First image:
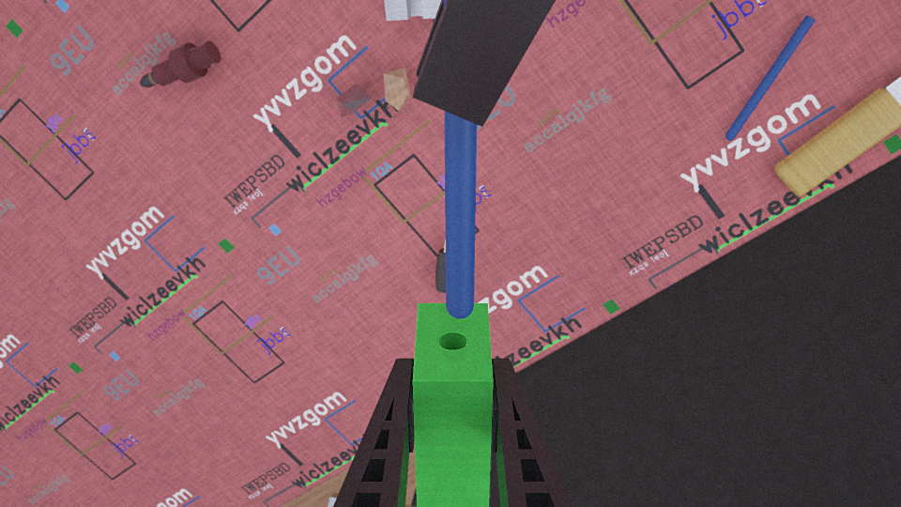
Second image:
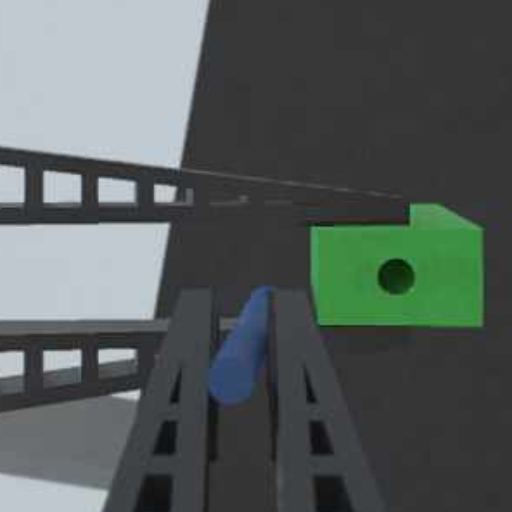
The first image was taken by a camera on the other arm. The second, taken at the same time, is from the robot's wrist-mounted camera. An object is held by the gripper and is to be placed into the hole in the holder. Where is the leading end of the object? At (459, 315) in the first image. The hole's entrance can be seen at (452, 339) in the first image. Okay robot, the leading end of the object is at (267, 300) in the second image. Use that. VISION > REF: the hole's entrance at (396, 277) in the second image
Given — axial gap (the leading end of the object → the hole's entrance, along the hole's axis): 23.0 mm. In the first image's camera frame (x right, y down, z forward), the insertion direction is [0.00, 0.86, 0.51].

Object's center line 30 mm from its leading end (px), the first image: (460, 173)
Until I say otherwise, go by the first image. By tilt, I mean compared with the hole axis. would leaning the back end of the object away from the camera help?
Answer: yes
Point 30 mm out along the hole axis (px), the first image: (452, 224)
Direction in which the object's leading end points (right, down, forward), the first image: [0.00, 0.84, 0.54]
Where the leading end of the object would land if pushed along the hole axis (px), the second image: (269, 284)
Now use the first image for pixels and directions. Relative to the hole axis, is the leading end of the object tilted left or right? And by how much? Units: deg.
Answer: 0°
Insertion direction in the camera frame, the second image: [0.04, 0.02, 1.00]
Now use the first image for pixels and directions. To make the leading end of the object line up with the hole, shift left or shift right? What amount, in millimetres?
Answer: Left, 1.4 mm
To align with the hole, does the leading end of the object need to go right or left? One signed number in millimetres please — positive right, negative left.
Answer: -1.4
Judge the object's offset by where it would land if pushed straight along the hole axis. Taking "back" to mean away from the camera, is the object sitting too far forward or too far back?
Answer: too far forward
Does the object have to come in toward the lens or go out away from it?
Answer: out
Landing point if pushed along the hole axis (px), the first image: (459, 408)
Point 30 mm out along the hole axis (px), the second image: (411, 298)
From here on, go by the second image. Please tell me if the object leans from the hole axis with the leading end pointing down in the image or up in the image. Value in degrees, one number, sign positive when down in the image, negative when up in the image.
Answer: 0
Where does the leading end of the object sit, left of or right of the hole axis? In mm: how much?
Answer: Left, 22.5 mm
